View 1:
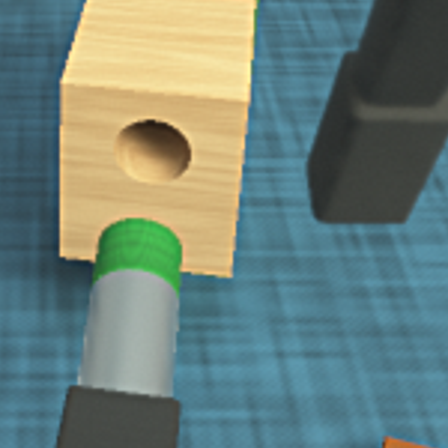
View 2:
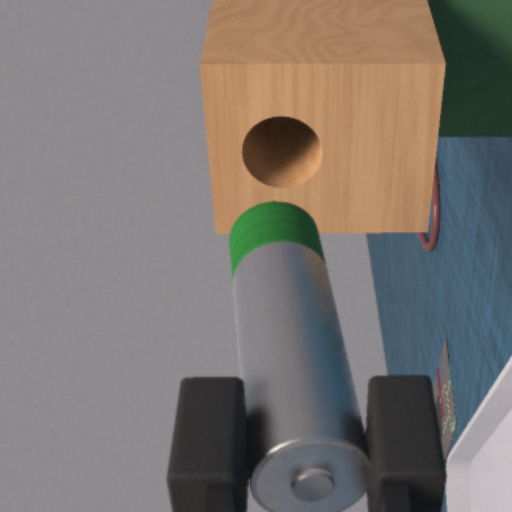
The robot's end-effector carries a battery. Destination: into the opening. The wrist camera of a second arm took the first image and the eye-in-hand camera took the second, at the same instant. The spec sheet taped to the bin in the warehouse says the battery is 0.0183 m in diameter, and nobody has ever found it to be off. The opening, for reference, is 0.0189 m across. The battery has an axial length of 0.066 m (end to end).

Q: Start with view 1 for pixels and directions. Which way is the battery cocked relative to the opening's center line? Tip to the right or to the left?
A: Left
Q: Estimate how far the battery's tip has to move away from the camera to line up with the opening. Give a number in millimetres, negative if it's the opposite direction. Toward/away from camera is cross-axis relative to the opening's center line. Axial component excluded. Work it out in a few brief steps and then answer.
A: View 1: tip at x=139, y=247, opening at x=152, y=152
View 2: tip at x=274, y=239, opening at x=282, y=153
Let g be the gap along the axis, d the offset away from view 1's camera, and s the offset to the right in view 1
s ≈ 0.9 mm
In view 1 it looks 20.5 mm out along the axis: 0.59 g + 0.81 d = 20.5
In view 2 it looks -1.1 mm across the axis (right is positive): 1.0 d + 0.04 s = -1.1
Solving: g = 36.3 mm, d = -1.1 mm
Answer: 1.1
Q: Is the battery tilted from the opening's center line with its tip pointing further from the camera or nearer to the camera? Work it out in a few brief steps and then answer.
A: Tip at x=139, y=247
30 mm back along its center line: x=127, y=359
If it were straight, that would be at x=122, y=347
The difference has a component of 11.6 px further from the camera
At about 3.71 px/mm, that's 11.6 / 3.71 = 3.1 mm
Its tail end leans asin(3.1 / 30) = 6° that way, so its tip points nearer to the camera
Answer: Nearer
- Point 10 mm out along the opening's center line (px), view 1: x=148, y=177
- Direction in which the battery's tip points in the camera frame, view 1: [0.13, -0.58, 0.80]
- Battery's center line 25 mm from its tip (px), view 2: x=286, y=314
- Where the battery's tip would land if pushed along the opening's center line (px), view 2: x=277, y=149
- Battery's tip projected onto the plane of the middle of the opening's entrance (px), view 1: x=156, y=149
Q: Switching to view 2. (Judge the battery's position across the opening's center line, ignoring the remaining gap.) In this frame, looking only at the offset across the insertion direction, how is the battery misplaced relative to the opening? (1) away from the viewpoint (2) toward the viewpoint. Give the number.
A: 2
